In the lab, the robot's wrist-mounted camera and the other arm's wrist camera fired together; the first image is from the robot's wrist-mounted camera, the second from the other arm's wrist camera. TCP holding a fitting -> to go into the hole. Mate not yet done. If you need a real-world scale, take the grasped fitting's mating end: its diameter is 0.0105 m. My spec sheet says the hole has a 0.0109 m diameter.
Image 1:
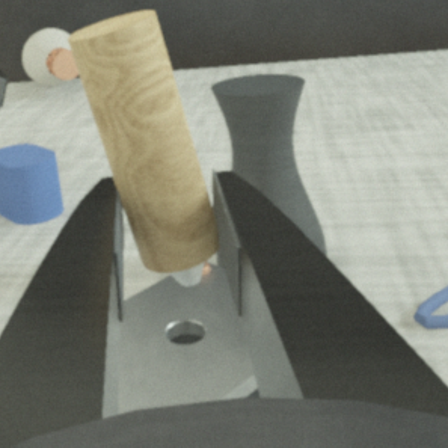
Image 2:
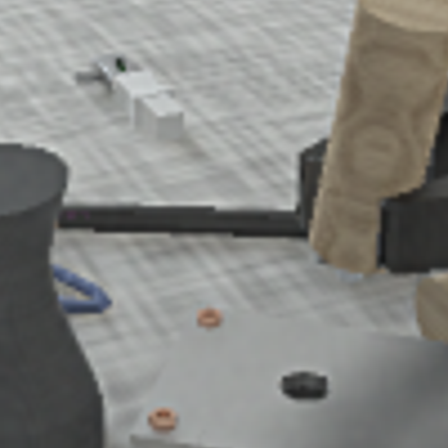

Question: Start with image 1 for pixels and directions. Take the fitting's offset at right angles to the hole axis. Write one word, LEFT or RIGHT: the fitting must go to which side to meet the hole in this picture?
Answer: LEFT

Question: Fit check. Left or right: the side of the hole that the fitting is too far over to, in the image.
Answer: Right

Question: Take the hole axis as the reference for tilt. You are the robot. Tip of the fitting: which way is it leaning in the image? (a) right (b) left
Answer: a

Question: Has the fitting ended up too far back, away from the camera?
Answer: No

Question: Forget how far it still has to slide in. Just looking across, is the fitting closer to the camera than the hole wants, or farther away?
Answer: closer

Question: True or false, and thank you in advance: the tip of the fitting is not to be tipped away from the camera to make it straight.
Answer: True

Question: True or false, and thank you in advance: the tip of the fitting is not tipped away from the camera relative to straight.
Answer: False
